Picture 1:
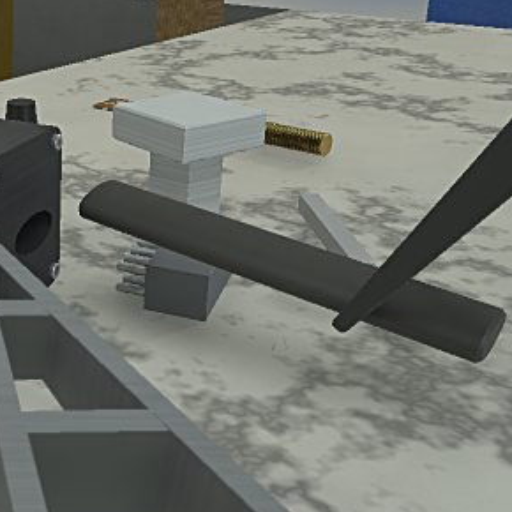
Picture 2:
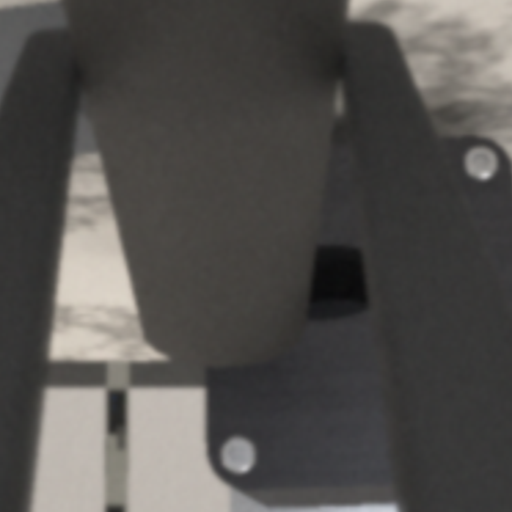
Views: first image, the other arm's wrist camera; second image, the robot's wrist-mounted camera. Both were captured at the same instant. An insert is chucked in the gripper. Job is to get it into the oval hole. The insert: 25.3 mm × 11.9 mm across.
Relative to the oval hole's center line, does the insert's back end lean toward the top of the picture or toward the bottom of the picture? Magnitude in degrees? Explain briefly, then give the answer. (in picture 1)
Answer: Tip at [97, 198]
50 mm back along its center line: [244, 249]
If it were straight, that would be at [254, 227]
The difference has a component of 24.0 px toward the bottom of the picture
At about 3.36 px/mm, that's 24.0 / 3.36 = 7.1 mm
Its back end leans asin(7.1 / 50) = 8° that way, so its tip points toward the top of the picture
So: 8° down
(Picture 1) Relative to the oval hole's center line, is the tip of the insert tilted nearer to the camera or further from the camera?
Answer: further
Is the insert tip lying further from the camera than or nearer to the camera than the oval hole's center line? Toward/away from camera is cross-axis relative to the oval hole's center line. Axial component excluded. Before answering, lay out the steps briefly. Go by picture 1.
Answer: Picture 1: tip at [97, 198], oval hole at [34, 232]
Picture 2: tip at [223, 331], oval hole at [317, 282]
Let g be the gap along the axis, d the offset away from picture 1's camera, and s the offset downward in picture 1
s ≈ -15.4 mm
In picture 1 it looks 17.9 mm out along the axis: 0.9 g + 0.43 d + 0.01 s = 17.9
In picture 2 it looks -16.4 mm across the axis (right is positive): -0.78 d + 0.62 s = -16.4
Solving: g = 15.9 mm, d = 8.8 mm
So: further
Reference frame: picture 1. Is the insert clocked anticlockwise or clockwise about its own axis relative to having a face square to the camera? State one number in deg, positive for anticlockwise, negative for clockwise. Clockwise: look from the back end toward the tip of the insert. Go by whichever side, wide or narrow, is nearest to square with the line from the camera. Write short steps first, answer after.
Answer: Across its tip, its midline runs from [95, 211] to [99, 184]
Square to the camera, that would run from [92, 211] to [102, 184]
So it's rolled about 26° anticlockwise
So: 26
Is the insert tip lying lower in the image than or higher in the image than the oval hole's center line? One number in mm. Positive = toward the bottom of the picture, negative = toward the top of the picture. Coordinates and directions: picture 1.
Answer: -15.4
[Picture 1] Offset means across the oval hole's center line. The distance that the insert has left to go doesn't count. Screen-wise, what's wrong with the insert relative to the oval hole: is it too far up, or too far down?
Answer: It's too far up on the screen.
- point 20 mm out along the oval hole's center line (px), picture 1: [90, 244]
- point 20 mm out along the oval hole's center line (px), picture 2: [308, 252]
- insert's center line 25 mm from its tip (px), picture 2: [221, 277]
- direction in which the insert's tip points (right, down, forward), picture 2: [0.01, 0.47, 0.88]
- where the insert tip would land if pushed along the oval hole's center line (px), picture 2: [237, 349]
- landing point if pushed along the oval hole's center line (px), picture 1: [53, 190]
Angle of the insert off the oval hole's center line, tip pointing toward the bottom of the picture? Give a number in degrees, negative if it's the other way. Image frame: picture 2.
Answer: 6
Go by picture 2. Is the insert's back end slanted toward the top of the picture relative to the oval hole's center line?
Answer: yes
